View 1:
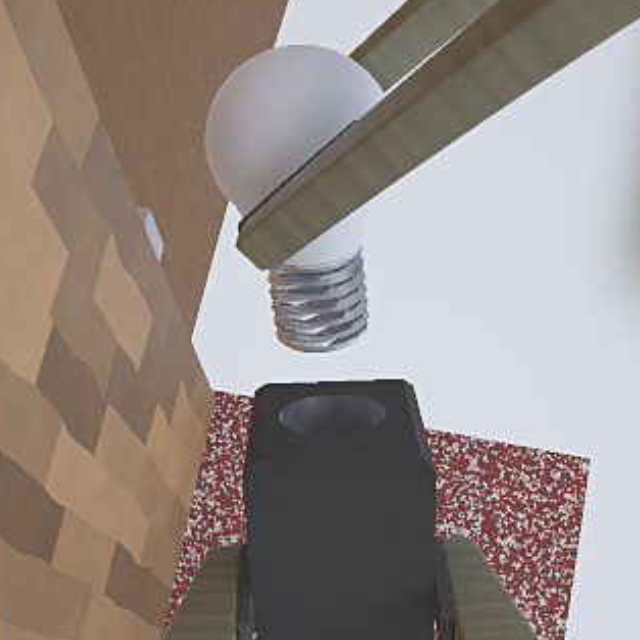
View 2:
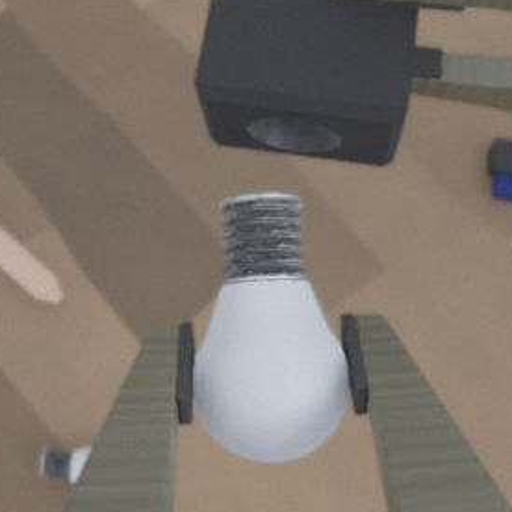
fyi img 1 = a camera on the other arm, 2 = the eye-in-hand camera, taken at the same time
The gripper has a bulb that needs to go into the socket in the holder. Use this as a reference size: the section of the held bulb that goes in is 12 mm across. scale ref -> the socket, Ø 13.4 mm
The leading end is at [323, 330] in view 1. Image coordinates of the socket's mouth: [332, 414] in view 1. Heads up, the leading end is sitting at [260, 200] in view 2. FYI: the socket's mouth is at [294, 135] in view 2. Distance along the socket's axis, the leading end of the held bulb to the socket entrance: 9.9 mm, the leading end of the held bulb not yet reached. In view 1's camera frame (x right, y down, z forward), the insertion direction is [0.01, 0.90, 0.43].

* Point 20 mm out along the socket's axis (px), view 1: [327, 258]
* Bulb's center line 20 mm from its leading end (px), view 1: [305, 181]
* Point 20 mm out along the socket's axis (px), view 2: [274, 273]
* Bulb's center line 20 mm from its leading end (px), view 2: [268, 343]
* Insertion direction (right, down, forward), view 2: [0.14, -0.96, 0.23]
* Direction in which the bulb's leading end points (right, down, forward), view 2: [-0.06, -0.99, 0.16]
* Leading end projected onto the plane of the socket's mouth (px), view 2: [271, 134]
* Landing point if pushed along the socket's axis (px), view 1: [325, 404]
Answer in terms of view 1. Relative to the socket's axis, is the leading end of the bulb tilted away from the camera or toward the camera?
Away
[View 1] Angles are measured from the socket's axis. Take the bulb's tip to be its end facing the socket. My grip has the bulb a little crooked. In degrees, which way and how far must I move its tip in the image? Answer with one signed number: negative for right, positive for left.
4.4°
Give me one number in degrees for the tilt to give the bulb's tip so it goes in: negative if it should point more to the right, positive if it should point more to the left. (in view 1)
+4.4°
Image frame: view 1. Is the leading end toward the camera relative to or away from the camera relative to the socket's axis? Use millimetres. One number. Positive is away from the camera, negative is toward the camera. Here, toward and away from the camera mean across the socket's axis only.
3
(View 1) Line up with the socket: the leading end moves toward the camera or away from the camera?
Toward
